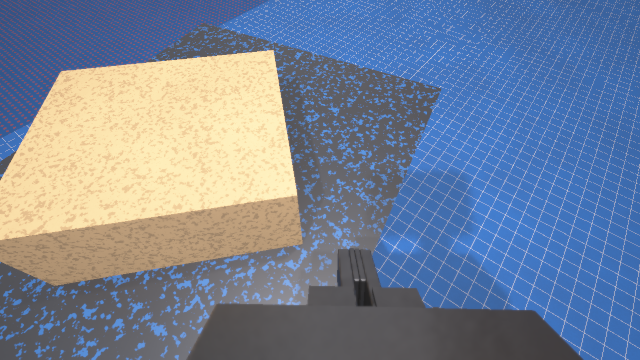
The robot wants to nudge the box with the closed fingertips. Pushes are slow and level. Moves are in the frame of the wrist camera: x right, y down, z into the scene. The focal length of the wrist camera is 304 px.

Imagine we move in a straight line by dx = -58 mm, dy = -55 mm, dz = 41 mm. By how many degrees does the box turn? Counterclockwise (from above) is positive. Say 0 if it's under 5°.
20
